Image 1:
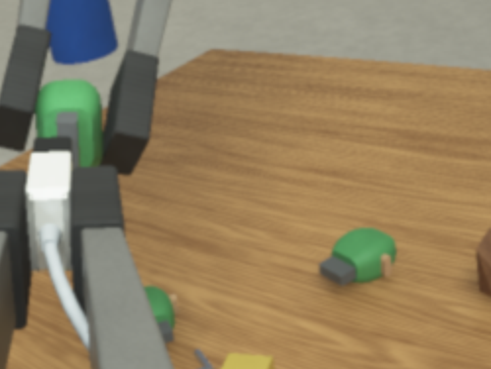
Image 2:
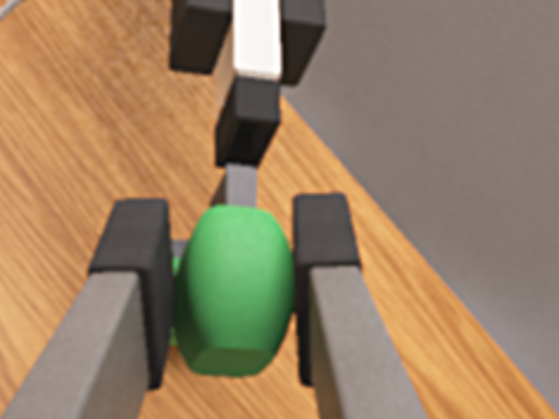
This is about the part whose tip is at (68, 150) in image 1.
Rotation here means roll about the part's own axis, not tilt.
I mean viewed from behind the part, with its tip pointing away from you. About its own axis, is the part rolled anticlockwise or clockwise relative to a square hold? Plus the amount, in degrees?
clockwise, 16 degrees
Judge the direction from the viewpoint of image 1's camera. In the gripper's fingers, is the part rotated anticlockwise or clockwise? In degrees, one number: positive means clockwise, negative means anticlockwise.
-16
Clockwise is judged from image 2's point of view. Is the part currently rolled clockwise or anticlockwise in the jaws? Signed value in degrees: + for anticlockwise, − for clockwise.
-16
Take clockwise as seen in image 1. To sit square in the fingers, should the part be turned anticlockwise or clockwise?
clockwise
